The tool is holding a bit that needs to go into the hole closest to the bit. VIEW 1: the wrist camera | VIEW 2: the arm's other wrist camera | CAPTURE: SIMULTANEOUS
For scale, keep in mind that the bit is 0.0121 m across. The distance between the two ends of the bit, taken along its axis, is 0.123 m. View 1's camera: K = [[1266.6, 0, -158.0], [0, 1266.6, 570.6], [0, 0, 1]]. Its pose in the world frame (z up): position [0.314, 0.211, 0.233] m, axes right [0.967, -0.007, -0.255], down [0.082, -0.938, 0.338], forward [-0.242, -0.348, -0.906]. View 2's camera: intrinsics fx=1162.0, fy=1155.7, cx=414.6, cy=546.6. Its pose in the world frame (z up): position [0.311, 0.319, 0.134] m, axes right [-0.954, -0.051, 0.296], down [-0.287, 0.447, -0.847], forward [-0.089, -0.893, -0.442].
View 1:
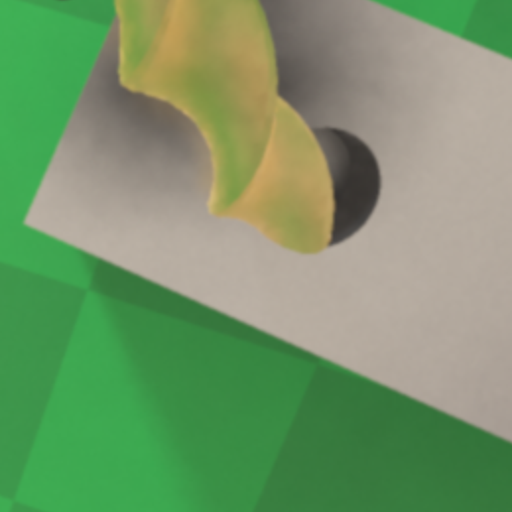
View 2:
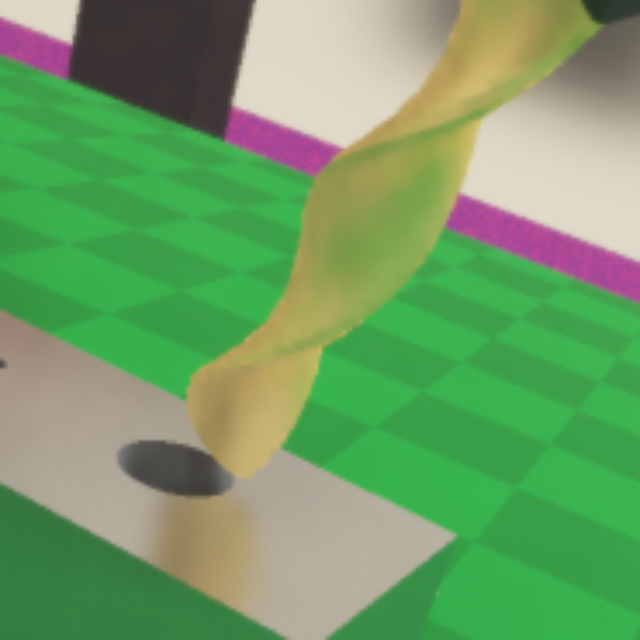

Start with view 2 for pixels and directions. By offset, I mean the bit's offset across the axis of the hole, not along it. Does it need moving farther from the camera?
No.
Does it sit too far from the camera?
Yes.
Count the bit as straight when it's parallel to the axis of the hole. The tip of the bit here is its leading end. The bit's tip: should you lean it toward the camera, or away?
toward
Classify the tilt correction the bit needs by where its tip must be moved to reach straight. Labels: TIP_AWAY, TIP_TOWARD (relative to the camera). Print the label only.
TIP_TOWARD
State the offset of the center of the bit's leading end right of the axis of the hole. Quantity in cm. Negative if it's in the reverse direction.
0.38
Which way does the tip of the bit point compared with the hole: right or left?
Left
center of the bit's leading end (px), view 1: (284, 217)
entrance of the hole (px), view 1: (318, 189)
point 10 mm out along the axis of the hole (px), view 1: (326, 195)
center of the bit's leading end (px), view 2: (220, 435)
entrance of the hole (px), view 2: (176, 467)
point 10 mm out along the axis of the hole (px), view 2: (195, 386)
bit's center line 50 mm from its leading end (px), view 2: (455, 97)
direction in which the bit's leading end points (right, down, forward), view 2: [-0.50, 0.48, 0.72]
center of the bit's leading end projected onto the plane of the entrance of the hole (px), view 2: (212, 467)
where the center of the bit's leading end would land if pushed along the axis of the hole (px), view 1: (282, 214)
